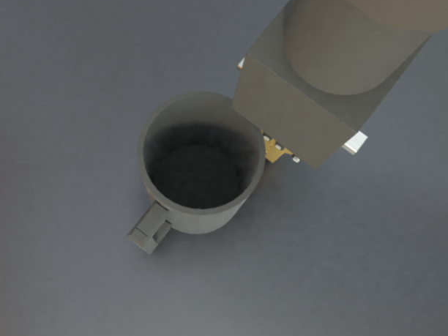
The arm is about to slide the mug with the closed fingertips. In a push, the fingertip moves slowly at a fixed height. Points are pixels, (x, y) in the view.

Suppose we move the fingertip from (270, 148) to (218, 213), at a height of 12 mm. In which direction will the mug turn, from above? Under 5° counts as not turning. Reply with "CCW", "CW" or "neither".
CW
